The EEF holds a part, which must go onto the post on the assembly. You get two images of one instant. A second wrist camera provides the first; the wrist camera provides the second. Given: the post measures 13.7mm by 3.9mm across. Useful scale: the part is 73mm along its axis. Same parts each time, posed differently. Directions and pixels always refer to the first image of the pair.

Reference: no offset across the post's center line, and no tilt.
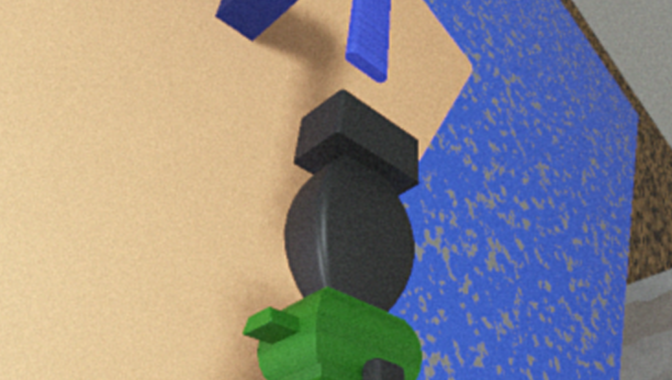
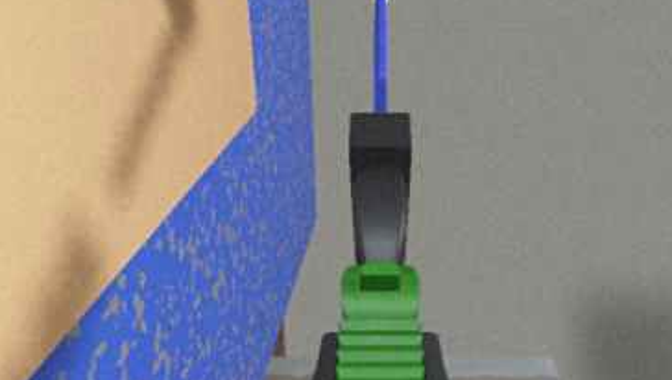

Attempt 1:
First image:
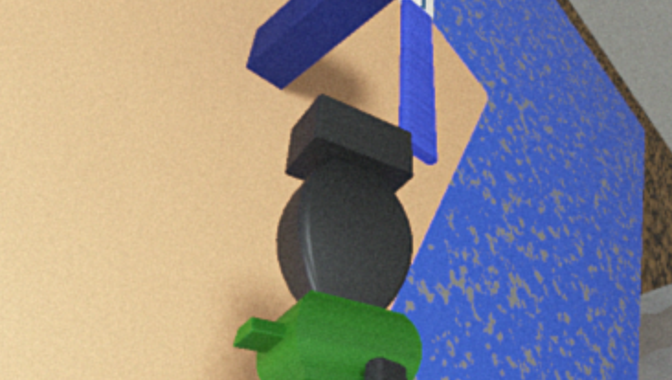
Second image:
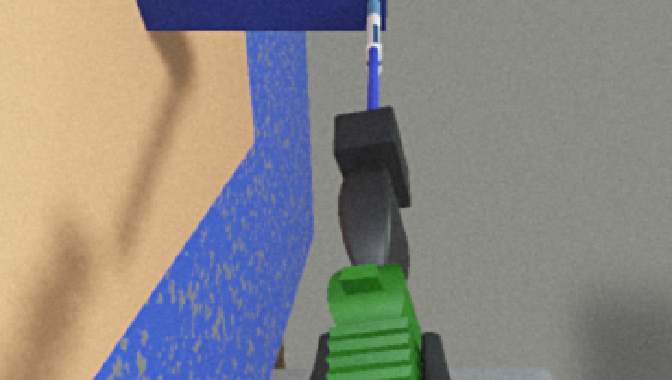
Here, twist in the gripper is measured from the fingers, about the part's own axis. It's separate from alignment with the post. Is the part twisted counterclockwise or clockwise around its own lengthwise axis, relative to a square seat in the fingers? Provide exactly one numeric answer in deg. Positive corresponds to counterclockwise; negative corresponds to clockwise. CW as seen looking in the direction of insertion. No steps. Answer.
+11.5

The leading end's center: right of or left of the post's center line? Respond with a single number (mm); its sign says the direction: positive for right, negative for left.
-17

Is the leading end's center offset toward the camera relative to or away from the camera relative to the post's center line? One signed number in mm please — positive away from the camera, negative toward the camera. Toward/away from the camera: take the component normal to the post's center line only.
-16
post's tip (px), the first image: (418, 152)
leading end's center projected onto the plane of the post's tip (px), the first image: (354, 109)
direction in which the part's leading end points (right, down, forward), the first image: [-0.06, -0.72, 0.69]

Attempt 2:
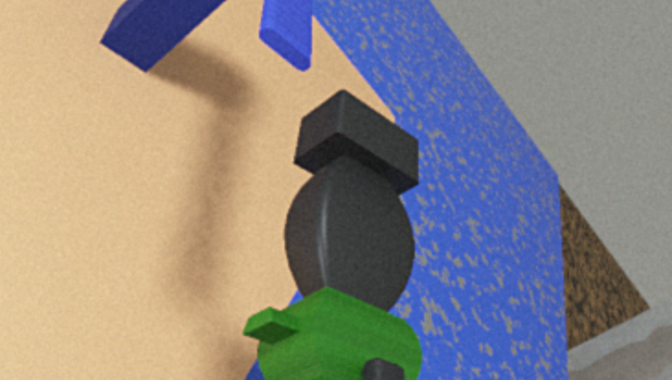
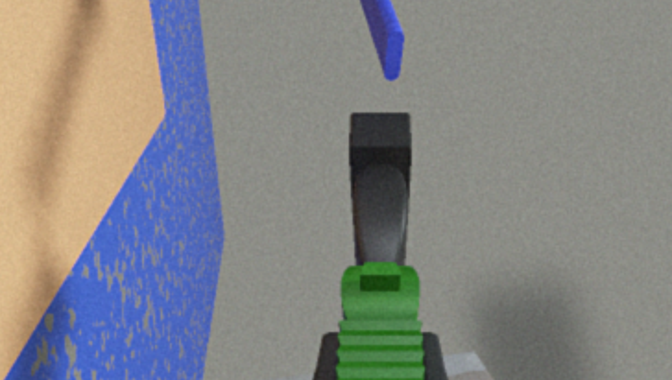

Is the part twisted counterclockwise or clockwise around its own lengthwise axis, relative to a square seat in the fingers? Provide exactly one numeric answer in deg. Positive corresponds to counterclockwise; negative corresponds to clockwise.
0.0

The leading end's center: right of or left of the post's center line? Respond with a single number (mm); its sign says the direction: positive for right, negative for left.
+16

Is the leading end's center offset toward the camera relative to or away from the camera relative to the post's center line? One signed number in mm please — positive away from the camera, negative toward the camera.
+20
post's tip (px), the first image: (285, 50)
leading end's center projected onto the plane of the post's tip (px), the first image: (360, 120)
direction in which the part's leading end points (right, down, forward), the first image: [-0.02, -0.73, 0.69]

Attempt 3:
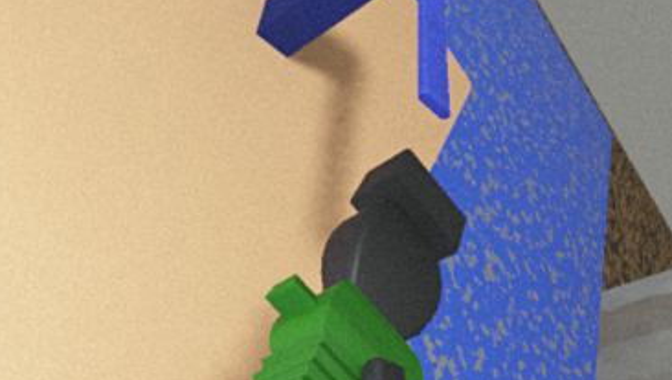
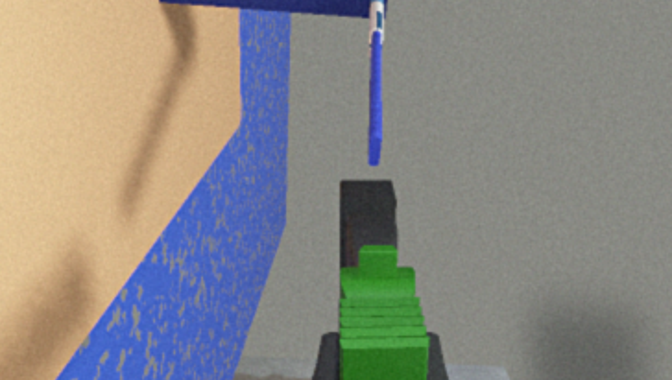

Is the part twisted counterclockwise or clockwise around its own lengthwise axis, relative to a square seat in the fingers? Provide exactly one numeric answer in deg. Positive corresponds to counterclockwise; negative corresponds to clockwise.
-1.3

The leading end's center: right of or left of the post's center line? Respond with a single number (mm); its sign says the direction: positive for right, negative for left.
-5

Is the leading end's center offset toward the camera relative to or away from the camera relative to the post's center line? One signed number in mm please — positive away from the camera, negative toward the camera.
-2
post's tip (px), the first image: (434, 106)
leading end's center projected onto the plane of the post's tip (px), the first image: (416, 101)
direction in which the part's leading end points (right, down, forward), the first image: [0.21, -0.42, 0.89]

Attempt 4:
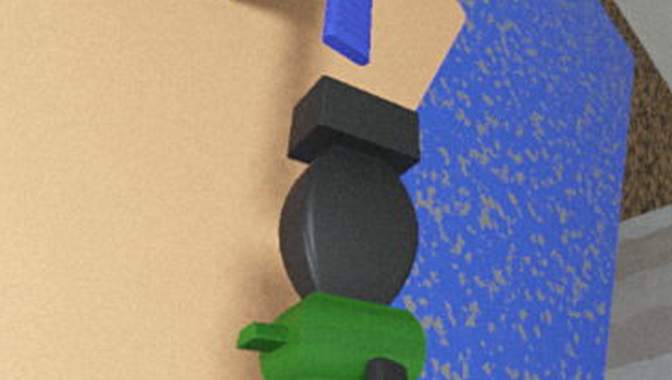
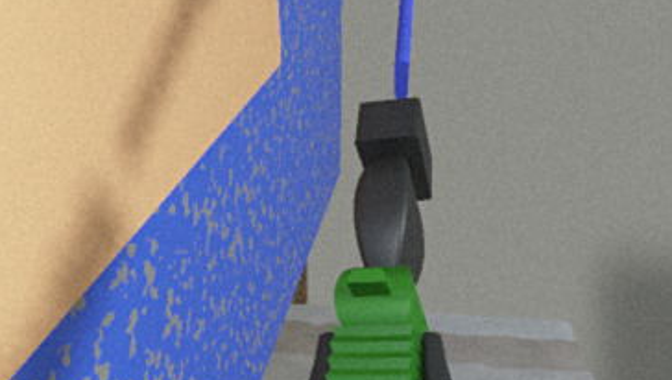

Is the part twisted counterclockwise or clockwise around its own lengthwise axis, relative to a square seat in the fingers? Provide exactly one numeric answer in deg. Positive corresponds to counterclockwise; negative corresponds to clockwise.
+11.5

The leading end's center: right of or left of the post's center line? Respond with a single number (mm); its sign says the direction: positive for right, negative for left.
+3

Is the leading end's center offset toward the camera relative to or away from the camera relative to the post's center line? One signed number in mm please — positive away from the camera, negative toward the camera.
+3
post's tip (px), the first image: (346, 50)
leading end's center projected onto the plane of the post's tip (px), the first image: (359, 59)
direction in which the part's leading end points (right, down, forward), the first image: [-0.04, -0.80, 0.60]

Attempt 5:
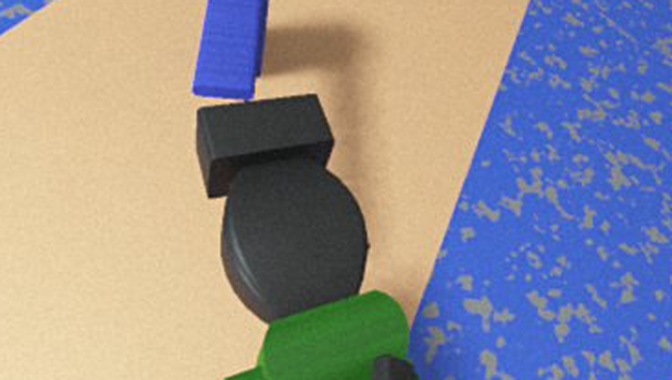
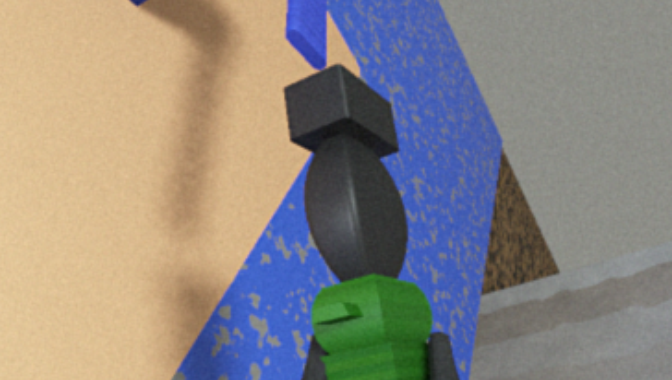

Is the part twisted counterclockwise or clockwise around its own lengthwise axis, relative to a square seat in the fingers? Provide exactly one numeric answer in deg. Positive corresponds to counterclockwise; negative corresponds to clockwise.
+28.0

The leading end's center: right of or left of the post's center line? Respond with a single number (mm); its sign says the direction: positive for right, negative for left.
+8

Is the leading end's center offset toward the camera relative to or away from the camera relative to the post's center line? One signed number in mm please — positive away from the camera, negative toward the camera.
-4
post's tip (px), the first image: (223, 93)
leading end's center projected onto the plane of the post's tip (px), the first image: (259, 84)
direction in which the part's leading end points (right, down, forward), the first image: [-0.40, -0.78, 0.49]
